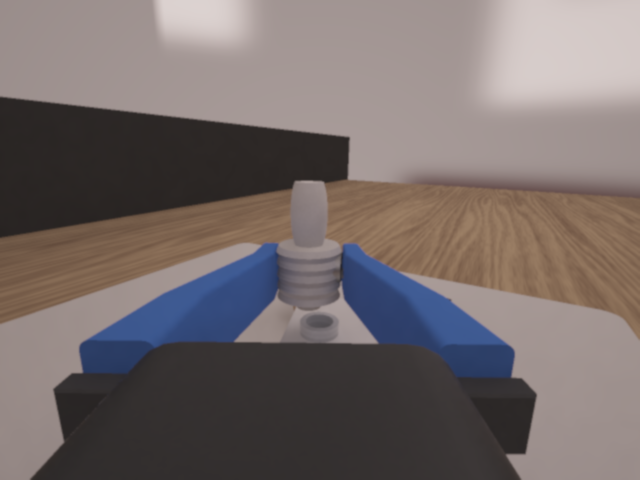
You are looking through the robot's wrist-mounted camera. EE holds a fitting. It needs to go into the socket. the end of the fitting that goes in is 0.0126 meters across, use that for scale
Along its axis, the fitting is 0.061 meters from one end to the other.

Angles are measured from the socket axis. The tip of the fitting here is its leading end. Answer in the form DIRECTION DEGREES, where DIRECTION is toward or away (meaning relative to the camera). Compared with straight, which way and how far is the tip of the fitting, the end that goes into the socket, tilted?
toward 2
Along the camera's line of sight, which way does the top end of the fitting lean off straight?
Away from the camera
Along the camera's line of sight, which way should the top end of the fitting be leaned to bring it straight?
Toward the camera
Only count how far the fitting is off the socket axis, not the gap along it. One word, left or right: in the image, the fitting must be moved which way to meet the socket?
right
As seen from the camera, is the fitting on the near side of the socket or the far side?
near
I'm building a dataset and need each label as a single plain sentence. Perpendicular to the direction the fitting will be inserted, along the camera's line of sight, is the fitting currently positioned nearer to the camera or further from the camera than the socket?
It is positioned nearer to the camera.
